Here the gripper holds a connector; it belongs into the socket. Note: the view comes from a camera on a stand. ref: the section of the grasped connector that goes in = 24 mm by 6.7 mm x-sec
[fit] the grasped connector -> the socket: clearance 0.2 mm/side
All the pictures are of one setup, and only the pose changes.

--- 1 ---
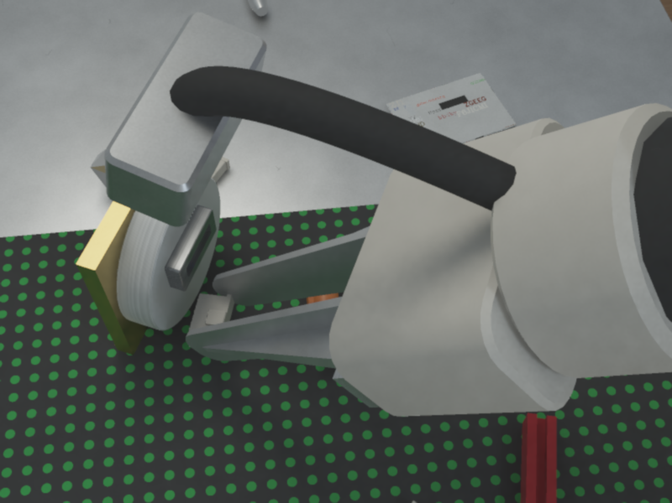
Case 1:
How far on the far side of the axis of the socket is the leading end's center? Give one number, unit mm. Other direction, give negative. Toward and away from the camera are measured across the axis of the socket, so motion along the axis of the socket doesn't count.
17
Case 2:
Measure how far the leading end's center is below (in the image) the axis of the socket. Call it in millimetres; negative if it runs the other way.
29
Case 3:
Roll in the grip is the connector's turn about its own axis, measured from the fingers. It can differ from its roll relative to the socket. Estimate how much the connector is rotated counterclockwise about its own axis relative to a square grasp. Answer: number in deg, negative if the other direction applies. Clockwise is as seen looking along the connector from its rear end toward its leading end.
0
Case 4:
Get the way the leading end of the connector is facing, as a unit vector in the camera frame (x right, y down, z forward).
[-0.98, -0.10, 0.15]

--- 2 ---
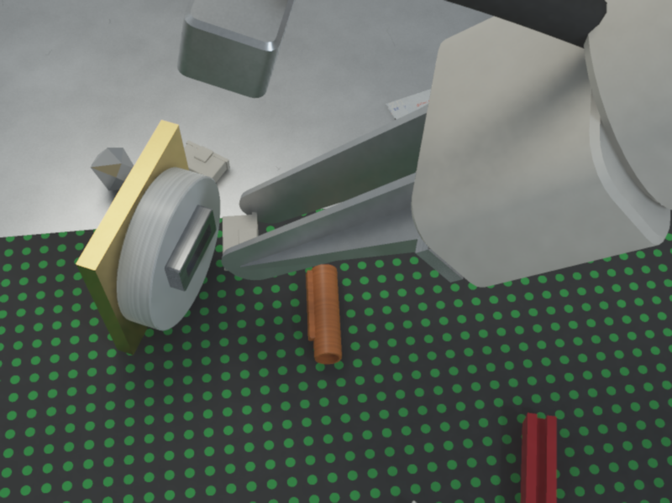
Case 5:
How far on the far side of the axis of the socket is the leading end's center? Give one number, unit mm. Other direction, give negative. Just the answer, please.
0
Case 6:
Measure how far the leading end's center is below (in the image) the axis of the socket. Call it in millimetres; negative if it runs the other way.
-6
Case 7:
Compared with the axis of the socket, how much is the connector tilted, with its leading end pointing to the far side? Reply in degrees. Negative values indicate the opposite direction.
-12
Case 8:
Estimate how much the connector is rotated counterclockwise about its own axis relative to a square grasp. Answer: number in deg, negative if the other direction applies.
0
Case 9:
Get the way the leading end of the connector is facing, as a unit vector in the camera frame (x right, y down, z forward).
[-1.00, 0.06, -0.06]

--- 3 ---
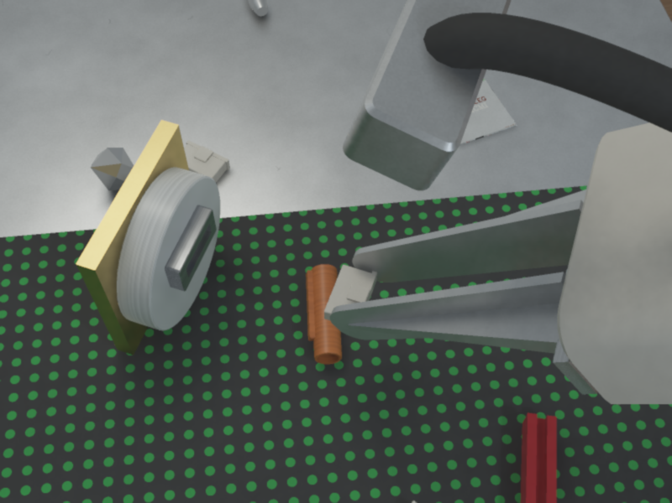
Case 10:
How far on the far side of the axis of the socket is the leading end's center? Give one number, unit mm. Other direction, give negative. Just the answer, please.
0
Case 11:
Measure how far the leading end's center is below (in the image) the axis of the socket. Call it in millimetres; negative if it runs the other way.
0
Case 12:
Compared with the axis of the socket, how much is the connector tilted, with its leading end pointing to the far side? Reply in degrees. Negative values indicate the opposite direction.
0
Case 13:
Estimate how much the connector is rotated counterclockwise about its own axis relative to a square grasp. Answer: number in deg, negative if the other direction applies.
0
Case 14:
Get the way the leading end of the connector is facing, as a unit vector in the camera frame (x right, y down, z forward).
[-0.94, -0.28, 0.17]

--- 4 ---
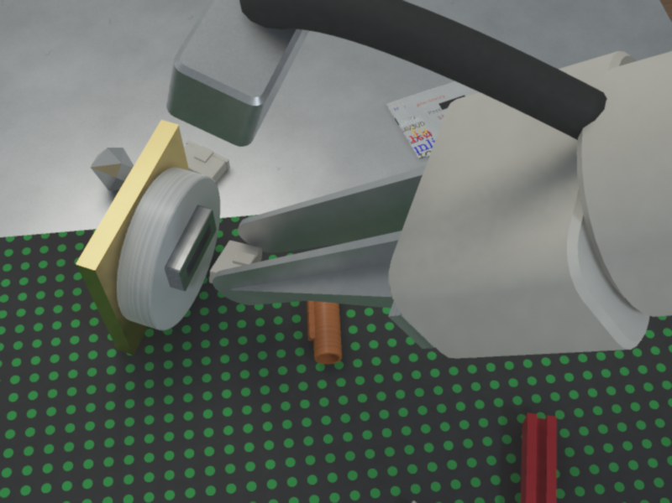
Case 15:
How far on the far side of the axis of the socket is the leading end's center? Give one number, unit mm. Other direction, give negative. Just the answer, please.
2
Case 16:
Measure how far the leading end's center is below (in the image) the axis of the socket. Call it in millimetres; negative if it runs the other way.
2
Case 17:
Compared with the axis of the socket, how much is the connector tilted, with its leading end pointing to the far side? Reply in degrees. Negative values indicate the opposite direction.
-2
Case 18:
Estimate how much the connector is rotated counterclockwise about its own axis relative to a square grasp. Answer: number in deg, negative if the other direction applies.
-23
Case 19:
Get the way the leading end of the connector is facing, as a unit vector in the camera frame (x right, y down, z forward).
[-0.96, -0.23, 0.14]

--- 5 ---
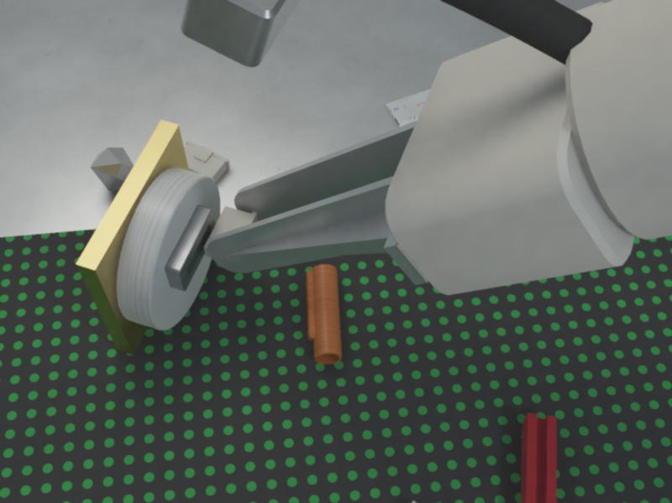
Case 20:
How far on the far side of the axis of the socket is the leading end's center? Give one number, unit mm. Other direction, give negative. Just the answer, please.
10
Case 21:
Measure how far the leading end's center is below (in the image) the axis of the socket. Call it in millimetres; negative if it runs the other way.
-10
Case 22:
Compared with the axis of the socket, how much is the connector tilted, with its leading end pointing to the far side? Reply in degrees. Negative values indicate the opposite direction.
0
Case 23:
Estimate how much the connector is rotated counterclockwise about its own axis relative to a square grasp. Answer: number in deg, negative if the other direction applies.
3
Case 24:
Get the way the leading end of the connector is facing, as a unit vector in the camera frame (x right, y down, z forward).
[-0.95, -0.28, 0.17]

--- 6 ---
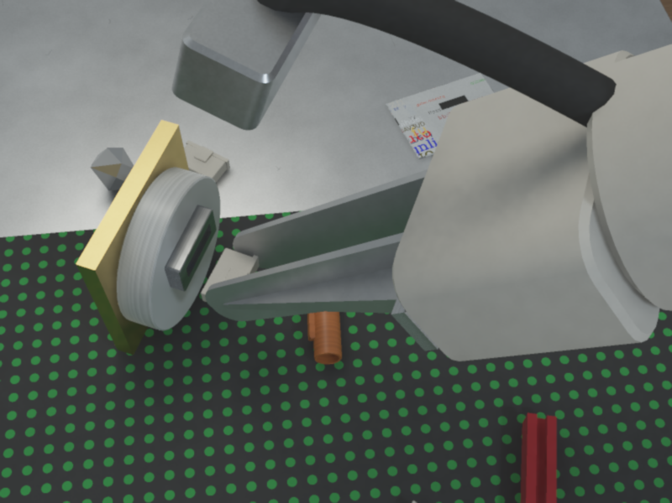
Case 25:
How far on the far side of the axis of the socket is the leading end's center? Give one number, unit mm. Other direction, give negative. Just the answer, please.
-4
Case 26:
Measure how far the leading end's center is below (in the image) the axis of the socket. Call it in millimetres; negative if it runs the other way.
8
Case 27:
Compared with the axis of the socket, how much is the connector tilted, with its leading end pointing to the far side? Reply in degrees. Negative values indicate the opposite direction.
1
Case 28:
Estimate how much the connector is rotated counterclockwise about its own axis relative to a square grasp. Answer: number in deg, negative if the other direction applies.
5
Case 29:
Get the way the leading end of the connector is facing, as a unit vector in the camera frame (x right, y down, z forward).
[-0.93, -0.31, 0.19]
